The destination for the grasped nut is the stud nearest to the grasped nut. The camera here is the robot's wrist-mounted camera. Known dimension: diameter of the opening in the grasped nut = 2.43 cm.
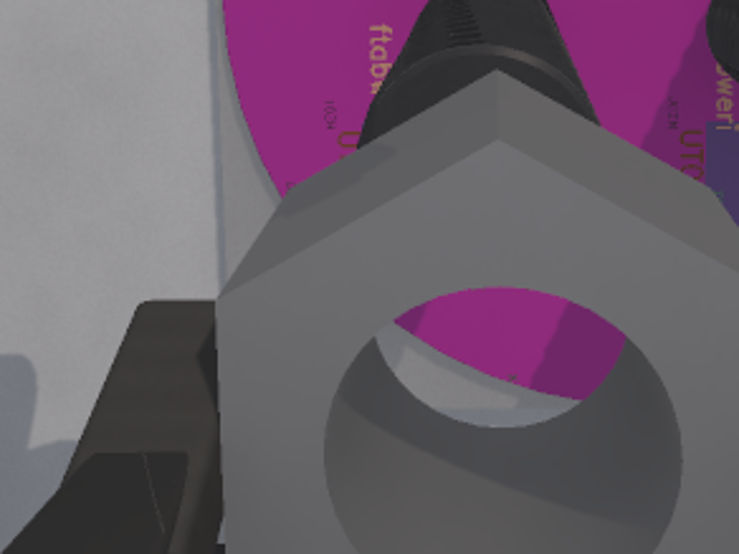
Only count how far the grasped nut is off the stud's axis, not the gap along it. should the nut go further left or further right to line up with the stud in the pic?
further left
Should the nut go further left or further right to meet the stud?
left
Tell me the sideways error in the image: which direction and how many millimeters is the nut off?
Right, 1.6 mm
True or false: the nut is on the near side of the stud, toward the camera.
False
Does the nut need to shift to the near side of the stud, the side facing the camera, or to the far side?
near
